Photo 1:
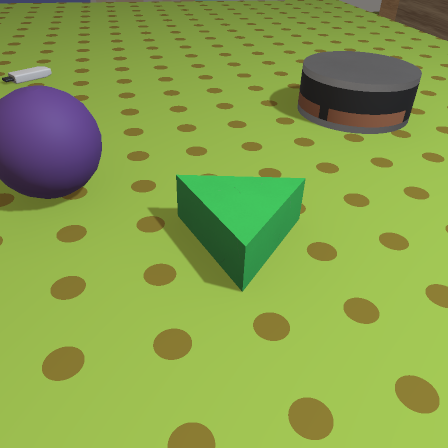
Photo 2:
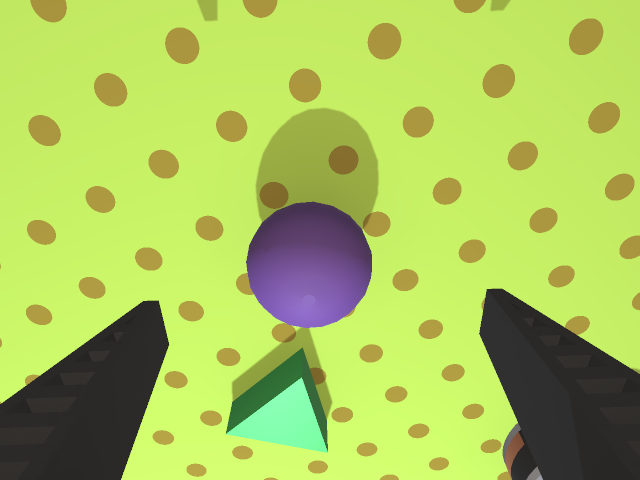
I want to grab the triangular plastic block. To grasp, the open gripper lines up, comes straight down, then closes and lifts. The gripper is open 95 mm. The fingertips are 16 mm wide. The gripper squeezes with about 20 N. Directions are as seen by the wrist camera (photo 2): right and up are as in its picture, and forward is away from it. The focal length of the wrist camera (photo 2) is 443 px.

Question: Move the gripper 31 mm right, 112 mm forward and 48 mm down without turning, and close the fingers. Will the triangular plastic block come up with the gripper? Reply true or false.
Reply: false

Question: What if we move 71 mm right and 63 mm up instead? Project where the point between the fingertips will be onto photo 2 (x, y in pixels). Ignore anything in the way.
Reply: [561, 107]

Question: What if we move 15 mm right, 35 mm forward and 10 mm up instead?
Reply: [361, 273]
